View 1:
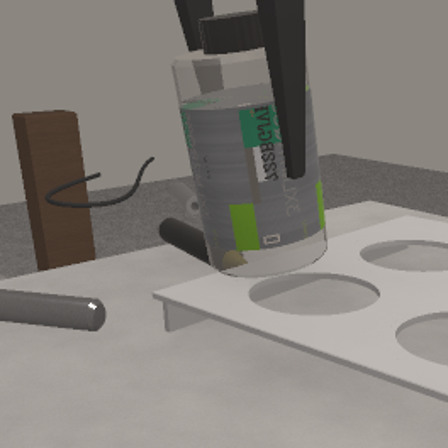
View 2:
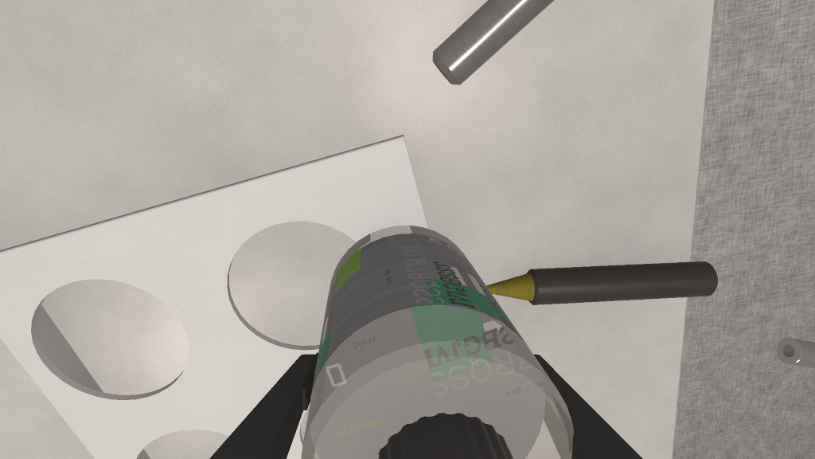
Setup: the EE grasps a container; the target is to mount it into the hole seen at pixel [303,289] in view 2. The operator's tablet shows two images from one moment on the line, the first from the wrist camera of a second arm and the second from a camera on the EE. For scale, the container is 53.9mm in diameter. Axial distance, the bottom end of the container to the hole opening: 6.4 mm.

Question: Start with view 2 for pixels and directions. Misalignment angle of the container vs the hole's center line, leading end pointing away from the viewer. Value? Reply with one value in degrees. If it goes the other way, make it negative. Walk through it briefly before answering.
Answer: If it were straight, the container would be seen about 31° from end-on
It's seen about 24° from end-on
Its tail end leans 31 - 24 = 7° toward the viewer, so its leading end points away from the viewer
Answer: +7
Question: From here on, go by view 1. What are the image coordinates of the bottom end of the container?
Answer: [269, 256]
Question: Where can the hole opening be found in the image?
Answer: [314, 292]
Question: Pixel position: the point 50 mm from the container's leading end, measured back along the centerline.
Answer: [252, 143]
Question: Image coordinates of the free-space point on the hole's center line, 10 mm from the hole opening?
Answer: [314, 269]
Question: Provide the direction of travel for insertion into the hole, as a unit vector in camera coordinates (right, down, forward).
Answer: [0.00, 0.89, 0.46]
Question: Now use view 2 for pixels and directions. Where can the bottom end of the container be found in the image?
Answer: [403, 294]
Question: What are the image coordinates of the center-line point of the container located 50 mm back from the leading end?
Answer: [419, 368]
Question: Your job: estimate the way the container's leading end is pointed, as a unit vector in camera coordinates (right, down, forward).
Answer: [-0.10, -0.27, 0.96]
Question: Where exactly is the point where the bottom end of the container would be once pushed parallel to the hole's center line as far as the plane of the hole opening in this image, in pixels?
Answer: [401, 285]
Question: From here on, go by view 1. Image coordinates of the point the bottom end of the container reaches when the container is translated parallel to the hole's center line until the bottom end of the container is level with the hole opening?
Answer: [269, 270]
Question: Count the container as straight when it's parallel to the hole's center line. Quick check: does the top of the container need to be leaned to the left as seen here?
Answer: No.
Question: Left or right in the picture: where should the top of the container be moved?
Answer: Right
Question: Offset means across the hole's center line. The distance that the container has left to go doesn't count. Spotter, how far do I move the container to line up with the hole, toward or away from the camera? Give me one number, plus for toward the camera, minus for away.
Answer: +31.5 mm
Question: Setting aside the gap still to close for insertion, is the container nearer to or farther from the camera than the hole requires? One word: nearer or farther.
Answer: farther
